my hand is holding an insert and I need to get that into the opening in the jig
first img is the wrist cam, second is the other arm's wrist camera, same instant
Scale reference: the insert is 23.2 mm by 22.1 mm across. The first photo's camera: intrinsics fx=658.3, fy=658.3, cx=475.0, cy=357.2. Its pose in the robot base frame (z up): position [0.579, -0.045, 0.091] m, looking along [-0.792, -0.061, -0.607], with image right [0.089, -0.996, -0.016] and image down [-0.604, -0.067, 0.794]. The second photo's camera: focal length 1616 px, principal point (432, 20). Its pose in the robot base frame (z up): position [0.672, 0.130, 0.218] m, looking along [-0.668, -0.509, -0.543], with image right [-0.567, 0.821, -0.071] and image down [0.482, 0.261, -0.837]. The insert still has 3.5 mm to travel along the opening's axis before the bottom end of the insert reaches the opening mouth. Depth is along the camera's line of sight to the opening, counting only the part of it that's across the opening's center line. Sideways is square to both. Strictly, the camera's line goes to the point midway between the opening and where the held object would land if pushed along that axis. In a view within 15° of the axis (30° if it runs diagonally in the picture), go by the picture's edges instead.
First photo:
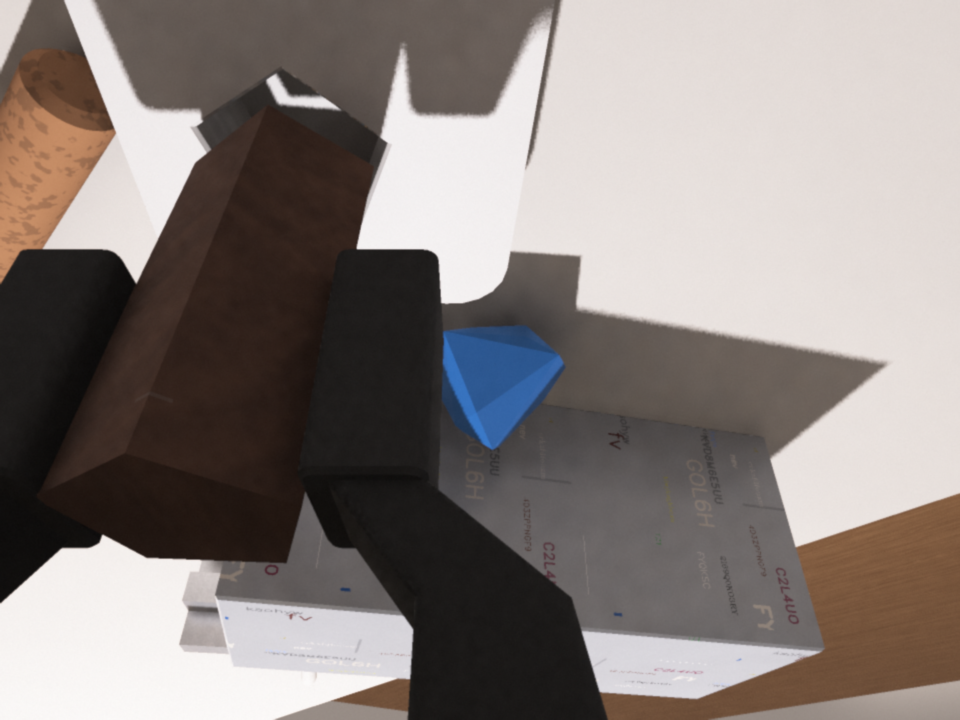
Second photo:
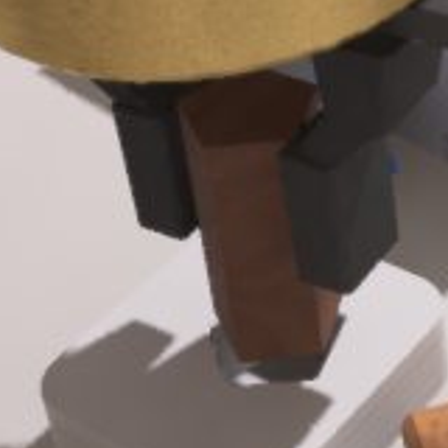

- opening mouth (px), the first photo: (296, 162)
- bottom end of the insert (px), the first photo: (290, 188)
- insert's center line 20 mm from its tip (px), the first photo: (254, 298)
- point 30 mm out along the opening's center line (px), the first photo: (245, 334)
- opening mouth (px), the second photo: (275, 337)
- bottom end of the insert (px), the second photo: (279, 318)
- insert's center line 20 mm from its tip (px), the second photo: (266, 232)
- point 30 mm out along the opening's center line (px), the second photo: (253, 207)
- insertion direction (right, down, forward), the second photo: [0.07, 0.84, 0.54]
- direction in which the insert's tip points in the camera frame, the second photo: [0.06, 0.83, 0.55]
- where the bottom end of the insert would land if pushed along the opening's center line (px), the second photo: (281, 332)
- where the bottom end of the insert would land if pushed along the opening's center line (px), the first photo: (295, 171)
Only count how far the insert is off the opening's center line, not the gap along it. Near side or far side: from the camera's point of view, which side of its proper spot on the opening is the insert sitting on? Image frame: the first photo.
Far side
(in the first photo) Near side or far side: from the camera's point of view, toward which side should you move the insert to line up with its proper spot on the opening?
Near side
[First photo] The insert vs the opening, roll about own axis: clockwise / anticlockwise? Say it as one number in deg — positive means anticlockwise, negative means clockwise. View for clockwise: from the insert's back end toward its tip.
5
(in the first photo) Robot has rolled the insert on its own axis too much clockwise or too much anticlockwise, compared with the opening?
anticlockwise
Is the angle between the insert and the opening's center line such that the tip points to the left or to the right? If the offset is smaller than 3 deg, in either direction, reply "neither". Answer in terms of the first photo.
neither
